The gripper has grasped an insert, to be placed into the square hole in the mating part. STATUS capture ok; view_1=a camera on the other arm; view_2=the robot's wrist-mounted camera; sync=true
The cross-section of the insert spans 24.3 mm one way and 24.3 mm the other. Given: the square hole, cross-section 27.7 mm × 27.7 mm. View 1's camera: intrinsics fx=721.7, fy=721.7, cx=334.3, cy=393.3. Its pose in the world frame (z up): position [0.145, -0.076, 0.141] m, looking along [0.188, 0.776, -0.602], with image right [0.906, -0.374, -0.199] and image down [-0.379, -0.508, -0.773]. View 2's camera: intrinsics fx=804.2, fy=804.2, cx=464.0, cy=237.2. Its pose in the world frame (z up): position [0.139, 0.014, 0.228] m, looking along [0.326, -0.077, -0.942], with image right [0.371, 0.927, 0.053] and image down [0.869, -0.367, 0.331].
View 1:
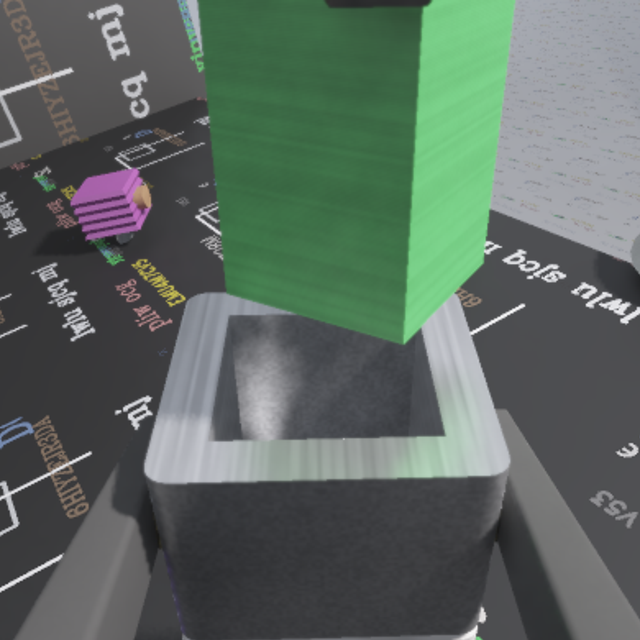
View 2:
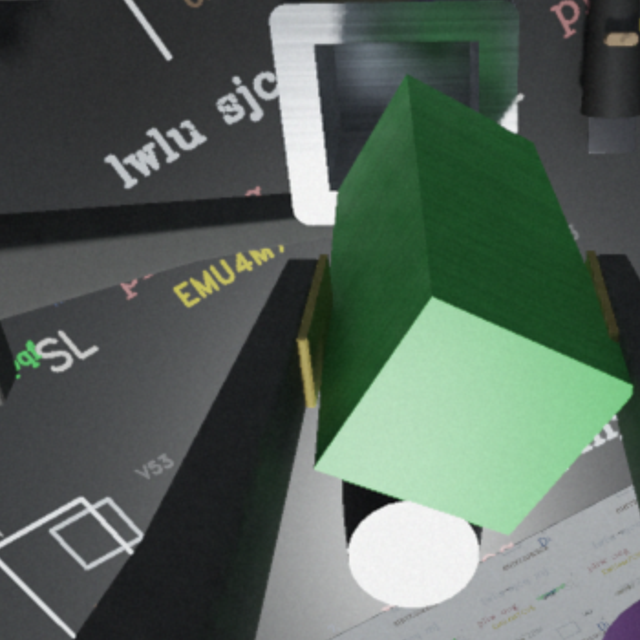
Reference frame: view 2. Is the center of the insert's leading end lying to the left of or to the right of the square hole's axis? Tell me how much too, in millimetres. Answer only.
5.8 mm right

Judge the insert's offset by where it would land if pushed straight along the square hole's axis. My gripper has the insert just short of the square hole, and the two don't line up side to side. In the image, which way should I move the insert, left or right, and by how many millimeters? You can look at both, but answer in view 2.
Left, 5.8 mm

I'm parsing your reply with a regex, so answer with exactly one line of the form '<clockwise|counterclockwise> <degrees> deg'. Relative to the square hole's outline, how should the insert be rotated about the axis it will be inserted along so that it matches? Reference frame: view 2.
counterclockwise 31.9 deg

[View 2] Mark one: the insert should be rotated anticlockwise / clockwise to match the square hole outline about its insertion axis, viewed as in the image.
anticlockwise

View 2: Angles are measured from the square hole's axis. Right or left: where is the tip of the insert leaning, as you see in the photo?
left

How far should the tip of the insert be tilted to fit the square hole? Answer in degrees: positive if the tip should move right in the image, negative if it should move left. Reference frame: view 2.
+2.9°

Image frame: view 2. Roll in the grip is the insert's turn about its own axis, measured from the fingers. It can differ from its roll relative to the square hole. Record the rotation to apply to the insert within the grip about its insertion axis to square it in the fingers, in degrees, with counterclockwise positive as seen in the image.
+31.9°

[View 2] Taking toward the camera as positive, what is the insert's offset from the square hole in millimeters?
-4.4 mm
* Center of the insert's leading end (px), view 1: (359, 277)
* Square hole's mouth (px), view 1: (325, 369)
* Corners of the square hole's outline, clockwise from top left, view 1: (228, 315), (417, 311), (446, 436), (207, 441)
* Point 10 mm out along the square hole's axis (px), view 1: (324, 303)
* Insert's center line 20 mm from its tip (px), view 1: (362, 116)
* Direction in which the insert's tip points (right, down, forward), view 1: [0.00, 0.82, 0.57]
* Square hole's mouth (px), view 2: (400, 119)
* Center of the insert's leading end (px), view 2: (434, 168)
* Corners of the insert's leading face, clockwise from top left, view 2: (406, 73), (533, 142), (458, 251), (336, 194)
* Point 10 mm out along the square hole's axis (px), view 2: (399, 143)
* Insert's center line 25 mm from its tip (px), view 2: (446, 244)
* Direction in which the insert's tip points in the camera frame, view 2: [-0.10, -0.51, 0.86]
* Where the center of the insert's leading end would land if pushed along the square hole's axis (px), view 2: (433, 143)
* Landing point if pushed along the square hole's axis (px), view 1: (358, 344)

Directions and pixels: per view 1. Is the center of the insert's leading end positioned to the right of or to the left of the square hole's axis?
Right

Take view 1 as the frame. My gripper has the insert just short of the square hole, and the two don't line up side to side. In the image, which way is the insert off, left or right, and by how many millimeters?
Right, 4.5 mm
